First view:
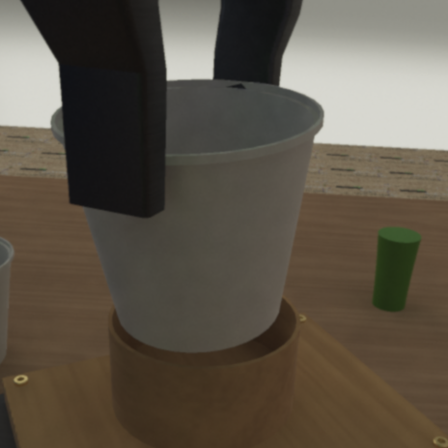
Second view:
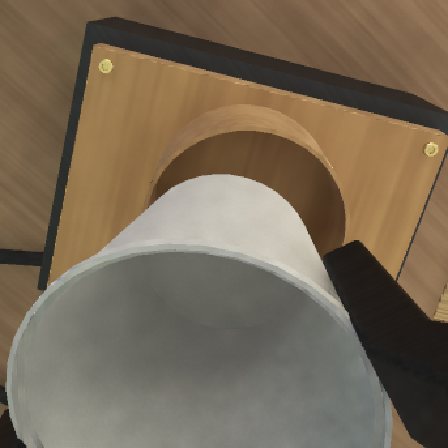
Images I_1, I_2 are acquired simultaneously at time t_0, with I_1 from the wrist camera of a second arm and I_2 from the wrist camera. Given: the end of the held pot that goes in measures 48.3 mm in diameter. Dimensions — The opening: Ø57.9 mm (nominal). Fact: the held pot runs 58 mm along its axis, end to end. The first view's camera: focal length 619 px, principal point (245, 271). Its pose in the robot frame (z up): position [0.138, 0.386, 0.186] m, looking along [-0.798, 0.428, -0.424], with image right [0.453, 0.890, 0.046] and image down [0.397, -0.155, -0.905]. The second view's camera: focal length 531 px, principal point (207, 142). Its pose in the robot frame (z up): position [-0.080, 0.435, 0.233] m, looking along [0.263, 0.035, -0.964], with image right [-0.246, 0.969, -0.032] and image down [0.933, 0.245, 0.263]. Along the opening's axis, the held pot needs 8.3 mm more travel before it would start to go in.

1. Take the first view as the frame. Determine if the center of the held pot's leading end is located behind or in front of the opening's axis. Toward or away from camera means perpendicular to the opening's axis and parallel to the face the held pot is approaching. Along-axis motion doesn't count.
In front
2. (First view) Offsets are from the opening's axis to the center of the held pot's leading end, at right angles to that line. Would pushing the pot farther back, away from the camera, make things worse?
No
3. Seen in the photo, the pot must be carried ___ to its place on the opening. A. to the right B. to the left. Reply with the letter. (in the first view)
A
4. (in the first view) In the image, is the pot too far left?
Yes
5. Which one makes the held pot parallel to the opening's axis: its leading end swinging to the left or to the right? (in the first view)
Left
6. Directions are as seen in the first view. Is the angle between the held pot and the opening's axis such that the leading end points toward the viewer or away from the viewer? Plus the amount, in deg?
5° away
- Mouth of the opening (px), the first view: (205, 314)
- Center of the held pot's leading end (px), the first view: (199, 303)
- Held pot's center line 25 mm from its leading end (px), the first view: (195, 227)
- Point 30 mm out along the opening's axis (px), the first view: (207, 225)
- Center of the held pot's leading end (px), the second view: (223, 255)
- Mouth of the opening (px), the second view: (245, 227)
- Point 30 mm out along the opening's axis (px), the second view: (249, 280)
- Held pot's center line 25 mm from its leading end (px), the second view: (212, 308)
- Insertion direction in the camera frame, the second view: [0.03, -0.26, 0.96]
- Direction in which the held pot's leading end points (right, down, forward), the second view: [0.13, -0.29, 0.95]
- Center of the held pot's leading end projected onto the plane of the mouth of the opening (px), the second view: (223, 242)
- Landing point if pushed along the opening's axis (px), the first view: (198, 327)
